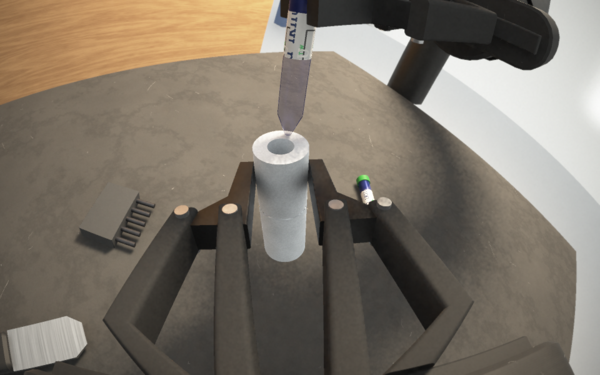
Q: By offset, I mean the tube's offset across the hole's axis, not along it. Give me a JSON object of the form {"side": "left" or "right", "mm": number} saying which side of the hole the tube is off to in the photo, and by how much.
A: {"side": "right", "mm": 3}

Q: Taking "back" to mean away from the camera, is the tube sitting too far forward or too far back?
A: too far back

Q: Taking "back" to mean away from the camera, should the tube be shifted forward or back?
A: forward

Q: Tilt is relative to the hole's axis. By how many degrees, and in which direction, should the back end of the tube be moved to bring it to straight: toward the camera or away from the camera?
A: 4°, toward the camera

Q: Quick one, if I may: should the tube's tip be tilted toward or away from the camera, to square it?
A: Away

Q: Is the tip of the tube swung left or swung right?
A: It's swung left.

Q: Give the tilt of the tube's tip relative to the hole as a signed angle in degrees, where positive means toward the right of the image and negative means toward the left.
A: -6°

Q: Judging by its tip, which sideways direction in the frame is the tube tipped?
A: Left
